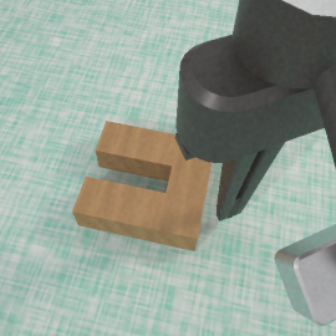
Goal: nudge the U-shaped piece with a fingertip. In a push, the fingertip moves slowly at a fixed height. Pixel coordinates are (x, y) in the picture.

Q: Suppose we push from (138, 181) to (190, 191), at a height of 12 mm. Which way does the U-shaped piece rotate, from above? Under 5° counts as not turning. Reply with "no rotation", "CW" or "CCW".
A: no rotation
